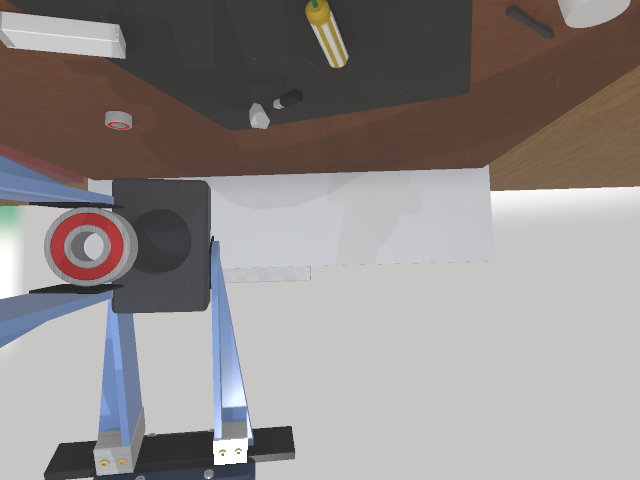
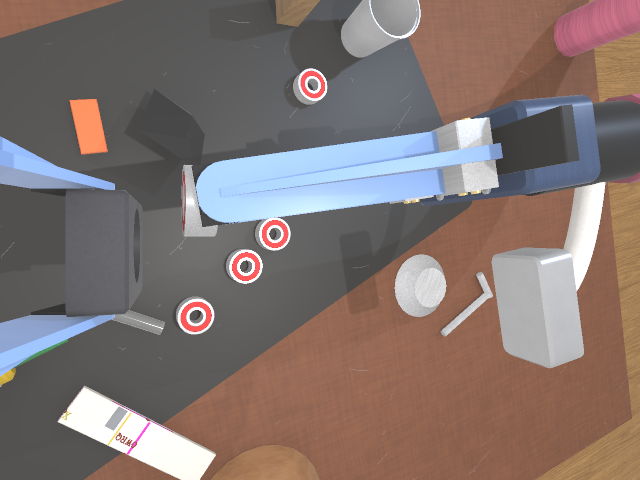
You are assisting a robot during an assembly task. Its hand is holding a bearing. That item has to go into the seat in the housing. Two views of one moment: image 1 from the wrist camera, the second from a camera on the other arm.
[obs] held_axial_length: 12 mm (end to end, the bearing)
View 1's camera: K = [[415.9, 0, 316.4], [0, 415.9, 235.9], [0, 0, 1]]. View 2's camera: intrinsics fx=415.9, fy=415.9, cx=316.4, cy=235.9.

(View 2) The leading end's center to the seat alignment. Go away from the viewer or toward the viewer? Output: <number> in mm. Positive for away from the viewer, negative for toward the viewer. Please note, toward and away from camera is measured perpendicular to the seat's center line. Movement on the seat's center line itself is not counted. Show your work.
Leading end at (183,200), seat at (137,245)
Gap along the axis ≈ 16.6 mm
Pushed straight in, it lands at (136,199)
Its miss has a component of 0.3 px toward the viewer
Scale that way ≈ 0.24 px/mm
Offset = 0.3 / 0.24 = 1.2 mm
Final answer: 1.2
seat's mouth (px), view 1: (156,241)
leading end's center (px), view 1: (99,246)
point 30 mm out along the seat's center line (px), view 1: (138,243)
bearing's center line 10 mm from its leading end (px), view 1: (89,246)
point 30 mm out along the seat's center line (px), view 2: (218,244)
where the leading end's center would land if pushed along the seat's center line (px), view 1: (112,245)

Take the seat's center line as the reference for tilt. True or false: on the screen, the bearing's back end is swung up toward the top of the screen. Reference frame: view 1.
True

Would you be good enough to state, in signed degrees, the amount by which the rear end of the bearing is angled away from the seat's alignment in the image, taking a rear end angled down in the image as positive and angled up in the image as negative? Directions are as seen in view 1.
-2°
